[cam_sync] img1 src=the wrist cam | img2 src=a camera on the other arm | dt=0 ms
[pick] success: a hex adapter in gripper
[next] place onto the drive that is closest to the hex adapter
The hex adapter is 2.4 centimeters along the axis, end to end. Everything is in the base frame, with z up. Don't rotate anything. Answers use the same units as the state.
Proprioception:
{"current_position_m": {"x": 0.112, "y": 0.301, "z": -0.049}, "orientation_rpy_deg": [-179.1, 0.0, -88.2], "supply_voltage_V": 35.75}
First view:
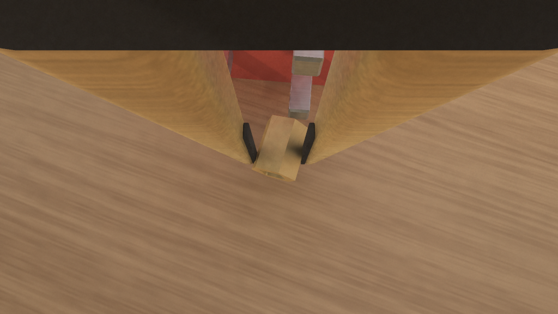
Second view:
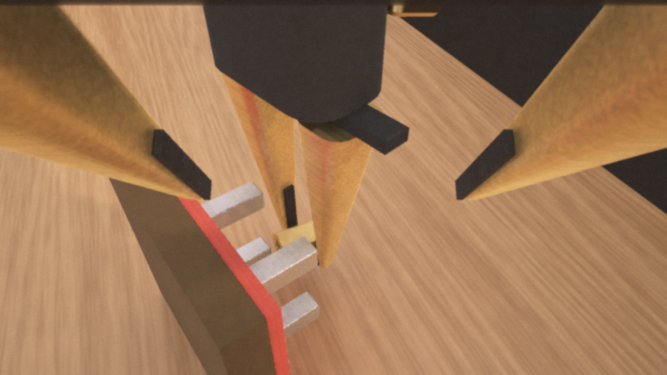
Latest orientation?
[-179.1, 0.0, -88.2]
